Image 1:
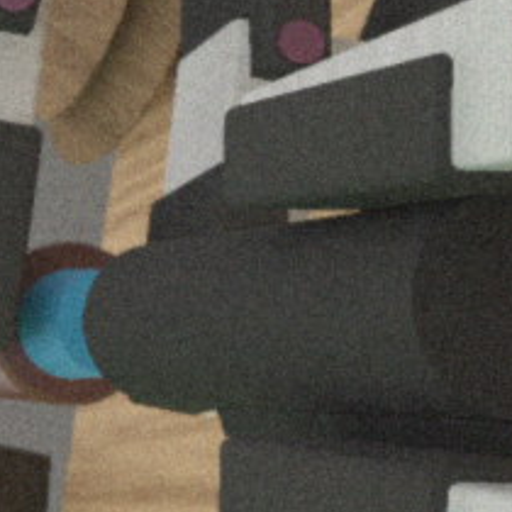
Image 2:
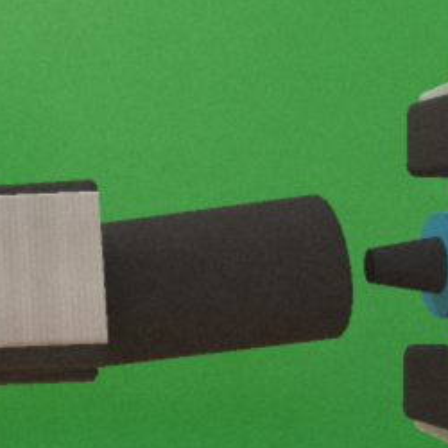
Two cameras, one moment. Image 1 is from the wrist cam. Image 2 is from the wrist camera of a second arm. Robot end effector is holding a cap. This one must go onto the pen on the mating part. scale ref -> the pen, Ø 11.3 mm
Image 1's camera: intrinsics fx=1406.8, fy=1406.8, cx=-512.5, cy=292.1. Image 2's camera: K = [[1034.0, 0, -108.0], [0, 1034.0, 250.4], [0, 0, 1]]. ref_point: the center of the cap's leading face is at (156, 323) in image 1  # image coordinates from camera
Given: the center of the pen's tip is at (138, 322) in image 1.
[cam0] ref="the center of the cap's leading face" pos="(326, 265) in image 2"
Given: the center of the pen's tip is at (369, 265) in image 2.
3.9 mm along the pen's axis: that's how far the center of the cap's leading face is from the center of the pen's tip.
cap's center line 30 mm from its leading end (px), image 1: (408, 310)
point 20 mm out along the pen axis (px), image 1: (250, 319)
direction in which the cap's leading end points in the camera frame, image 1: [-0.10, 0.05, 0.99]
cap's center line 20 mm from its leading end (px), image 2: (122, 292)
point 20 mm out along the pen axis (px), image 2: (159, 268)
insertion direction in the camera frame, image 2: [0.99, -0.02, -0.14]
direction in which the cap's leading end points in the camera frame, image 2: [0.99, -0.13, -0.09]
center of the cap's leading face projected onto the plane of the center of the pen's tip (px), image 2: (368, 265)
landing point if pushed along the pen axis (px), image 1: (137, 323)

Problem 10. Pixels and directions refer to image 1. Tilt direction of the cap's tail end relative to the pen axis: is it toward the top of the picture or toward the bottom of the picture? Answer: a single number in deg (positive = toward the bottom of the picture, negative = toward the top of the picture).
-1

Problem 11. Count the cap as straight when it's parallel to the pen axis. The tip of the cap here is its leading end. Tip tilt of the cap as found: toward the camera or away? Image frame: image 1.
As found, the tip is tilted 7° toward the camera.

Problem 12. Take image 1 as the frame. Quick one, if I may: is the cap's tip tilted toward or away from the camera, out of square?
Toward

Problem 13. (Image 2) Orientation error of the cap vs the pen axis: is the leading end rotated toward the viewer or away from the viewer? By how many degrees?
away, 3 degrees

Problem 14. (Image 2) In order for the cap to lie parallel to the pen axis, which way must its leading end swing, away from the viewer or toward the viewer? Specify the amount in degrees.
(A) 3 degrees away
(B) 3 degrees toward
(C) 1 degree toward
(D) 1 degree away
B
